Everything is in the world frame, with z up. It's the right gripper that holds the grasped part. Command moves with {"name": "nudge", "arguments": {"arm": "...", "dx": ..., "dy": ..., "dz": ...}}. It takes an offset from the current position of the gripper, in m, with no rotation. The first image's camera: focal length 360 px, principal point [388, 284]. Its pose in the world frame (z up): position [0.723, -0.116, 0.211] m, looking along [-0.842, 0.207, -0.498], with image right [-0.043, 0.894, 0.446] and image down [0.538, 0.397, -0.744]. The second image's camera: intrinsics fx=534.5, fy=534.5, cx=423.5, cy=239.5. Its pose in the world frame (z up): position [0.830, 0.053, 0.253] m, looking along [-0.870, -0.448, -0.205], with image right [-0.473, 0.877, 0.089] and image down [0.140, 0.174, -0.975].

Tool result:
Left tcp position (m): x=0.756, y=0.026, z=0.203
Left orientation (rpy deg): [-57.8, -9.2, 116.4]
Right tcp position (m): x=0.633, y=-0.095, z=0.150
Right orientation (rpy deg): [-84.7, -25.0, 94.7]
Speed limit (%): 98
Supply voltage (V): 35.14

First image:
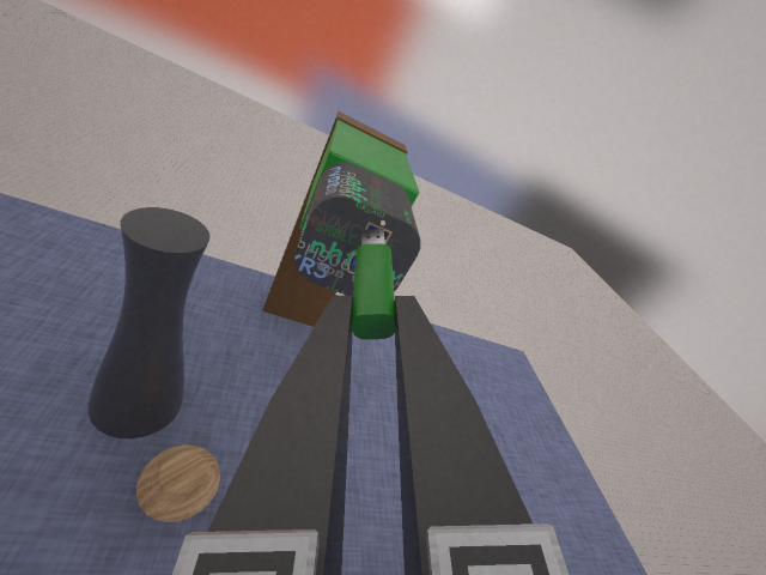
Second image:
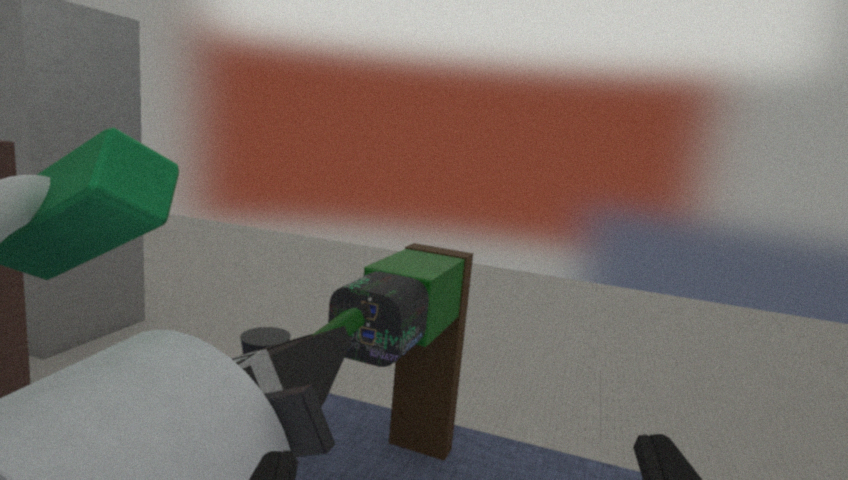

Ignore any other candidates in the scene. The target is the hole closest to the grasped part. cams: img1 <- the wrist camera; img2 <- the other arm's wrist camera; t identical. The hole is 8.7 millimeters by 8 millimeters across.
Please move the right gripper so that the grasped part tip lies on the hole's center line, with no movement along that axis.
{"name": "nudge", "arguments": {"arm": "right", "dx": 0.000, "dy": 0.001, "dz": -0.001}}
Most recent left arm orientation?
[-57.8, -9.2, 116.4]
